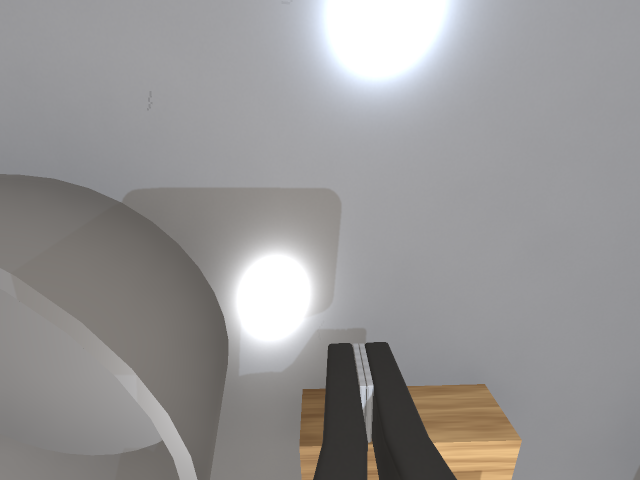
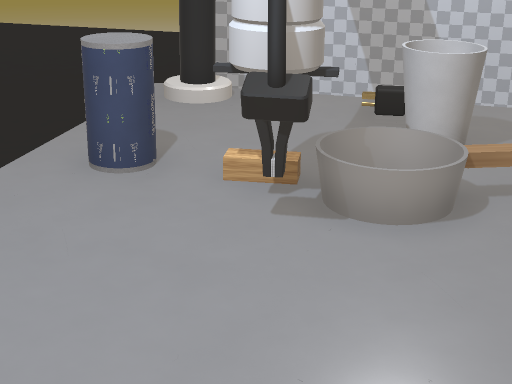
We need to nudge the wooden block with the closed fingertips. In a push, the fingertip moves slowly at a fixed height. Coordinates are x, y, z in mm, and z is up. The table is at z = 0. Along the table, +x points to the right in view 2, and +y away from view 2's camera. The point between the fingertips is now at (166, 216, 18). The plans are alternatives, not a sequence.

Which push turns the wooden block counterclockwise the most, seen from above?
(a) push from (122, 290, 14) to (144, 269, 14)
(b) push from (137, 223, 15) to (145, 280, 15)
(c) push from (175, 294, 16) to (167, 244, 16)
(a)
